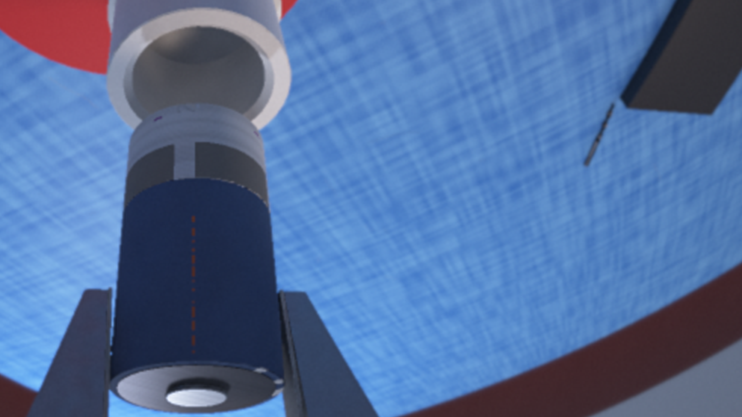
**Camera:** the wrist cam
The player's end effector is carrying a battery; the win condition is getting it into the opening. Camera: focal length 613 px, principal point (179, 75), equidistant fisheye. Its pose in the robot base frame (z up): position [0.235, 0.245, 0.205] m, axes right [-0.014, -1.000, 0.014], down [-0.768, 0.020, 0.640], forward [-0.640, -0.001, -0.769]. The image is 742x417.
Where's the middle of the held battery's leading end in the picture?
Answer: (196, 149)
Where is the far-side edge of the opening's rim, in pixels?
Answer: (201, 133)
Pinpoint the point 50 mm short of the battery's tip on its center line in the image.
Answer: (196, 340)
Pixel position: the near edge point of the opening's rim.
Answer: (196, 31)
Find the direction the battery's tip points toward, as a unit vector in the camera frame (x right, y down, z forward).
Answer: [0.01, -0.67, 0.74]
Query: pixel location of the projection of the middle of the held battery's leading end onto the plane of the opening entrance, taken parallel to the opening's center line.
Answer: (194, 114)
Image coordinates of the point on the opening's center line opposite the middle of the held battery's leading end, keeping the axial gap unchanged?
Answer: (201, 121)
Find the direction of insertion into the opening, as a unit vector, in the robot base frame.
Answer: [0.00, 0.00, -1.00]
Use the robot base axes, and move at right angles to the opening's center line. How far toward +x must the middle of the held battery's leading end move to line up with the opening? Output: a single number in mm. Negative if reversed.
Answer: 9.6
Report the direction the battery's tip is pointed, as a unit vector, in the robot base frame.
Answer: [0.04, -0.03, -1.00]
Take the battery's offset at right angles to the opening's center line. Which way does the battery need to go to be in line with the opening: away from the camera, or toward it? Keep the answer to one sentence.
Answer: It needs to go toward the camera.
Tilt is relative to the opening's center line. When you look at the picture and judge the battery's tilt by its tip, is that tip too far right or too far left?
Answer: The tip is too far right.
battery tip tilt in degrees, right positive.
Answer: 2
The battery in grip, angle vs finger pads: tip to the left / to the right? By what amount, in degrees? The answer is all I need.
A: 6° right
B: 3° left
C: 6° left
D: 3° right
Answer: D
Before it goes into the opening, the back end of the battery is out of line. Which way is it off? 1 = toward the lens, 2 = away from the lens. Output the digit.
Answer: 2
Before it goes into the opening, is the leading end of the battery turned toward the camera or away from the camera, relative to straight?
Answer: toward
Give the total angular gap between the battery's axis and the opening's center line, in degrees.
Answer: 3°
